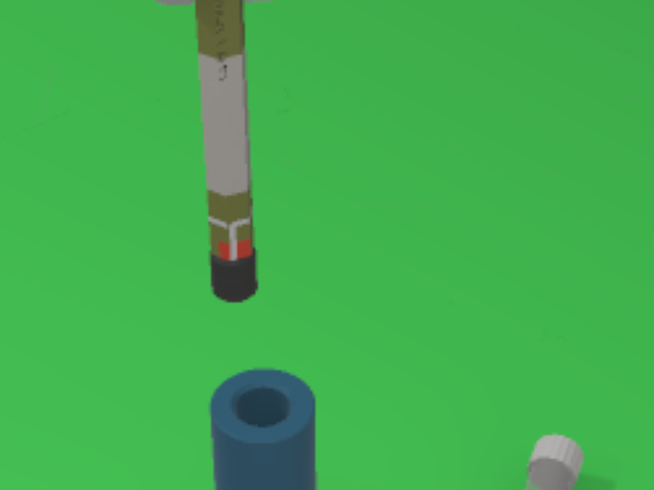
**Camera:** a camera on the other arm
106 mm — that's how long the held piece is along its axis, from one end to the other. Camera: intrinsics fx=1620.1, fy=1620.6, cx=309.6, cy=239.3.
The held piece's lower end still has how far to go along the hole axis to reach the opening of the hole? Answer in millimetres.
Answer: 28 mm

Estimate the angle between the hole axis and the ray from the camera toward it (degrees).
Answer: 45

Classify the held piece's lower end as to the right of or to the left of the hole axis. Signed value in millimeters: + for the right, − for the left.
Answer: -5

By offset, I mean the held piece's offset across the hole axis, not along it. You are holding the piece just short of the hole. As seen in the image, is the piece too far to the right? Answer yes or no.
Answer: No

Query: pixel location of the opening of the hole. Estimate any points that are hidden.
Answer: (262, 403)

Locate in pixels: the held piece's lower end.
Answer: (234, 292)

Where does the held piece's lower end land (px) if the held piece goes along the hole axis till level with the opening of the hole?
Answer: (239, 395)

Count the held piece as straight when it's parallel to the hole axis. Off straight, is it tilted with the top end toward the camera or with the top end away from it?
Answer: Top away

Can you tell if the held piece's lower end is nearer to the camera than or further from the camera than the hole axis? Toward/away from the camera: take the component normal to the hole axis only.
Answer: Further

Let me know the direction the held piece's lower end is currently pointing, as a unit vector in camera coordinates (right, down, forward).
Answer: [0.02, 0.82, 0.57]

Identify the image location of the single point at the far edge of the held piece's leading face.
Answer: (234, 281)

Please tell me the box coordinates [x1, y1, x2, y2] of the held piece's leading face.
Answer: [217, 281, 252, 302]

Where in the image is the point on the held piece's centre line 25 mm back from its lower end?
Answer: (229, 184)
